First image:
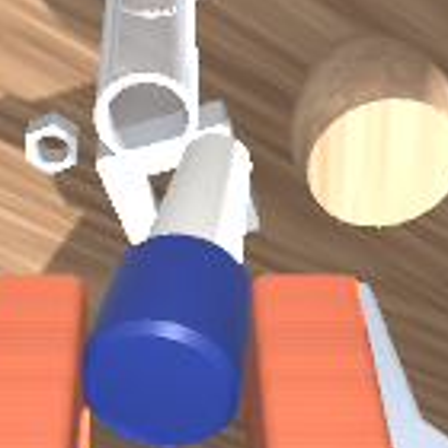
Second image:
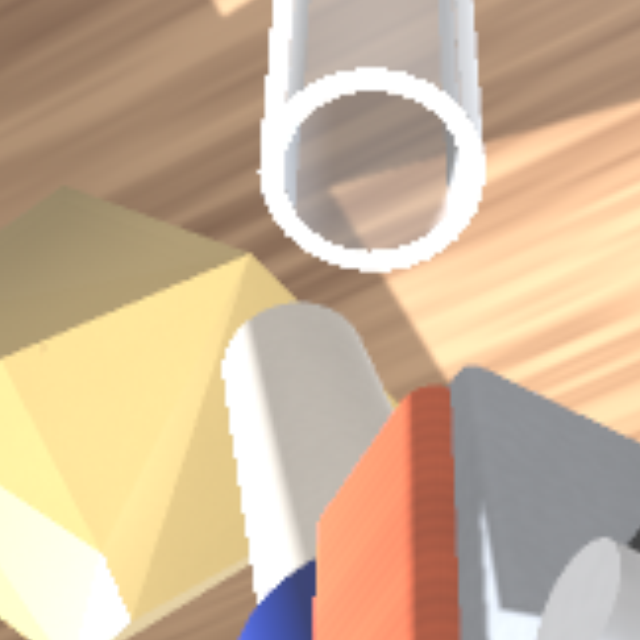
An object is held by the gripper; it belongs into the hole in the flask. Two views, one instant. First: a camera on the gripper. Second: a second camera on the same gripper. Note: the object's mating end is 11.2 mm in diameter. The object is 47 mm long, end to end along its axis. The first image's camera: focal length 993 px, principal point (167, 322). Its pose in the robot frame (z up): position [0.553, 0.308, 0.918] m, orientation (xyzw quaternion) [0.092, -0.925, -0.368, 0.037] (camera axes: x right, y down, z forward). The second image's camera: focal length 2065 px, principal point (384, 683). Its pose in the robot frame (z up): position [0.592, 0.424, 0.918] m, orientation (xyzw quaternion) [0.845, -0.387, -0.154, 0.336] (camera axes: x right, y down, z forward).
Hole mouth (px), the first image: (146, 119)
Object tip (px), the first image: (216, 164)
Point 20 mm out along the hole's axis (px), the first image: (144, 206)
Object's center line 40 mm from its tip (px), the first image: (167, 349)
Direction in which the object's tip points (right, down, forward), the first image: [0.16, -0.59, 0.79]
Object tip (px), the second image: (294, 366)
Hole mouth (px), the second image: (372, 173)
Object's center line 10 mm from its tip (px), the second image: (319, 450)
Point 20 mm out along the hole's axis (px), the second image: (370, 351)
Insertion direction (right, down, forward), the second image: [0.00, -0.69, 0.73]
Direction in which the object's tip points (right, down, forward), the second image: [-0.18, -0.62, 0.77]
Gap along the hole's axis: 10.2 mm
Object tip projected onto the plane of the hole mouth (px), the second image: (299, 278)
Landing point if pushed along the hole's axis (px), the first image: (213, 122)

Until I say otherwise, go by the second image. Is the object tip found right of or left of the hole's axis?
Left

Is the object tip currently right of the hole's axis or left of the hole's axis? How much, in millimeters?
Left, 4.5 mm

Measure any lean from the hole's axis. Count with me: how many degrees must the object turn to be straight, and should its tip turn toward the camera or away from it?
5.1 degrees, toward the camera.

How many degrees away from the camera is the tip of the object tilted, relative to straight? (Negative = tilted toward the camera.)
5.1°

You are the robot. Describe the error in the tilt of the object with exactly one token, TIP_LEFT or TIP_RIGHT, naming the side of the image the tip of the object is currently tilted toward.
TIP_LEFT

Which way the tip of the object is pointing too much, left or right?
It points too much to the left.

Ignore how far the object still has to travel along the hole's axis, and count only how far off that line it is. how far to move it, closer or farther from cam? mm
closer, 8.0 mm

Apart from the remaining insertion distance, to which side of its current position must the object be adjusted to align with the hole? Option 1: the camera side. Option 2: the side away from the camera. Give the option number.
1

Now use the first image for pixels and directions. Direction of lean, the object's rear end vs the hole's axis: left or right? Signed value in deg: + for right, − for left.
-9.0

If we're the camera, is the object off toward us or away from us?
away from us
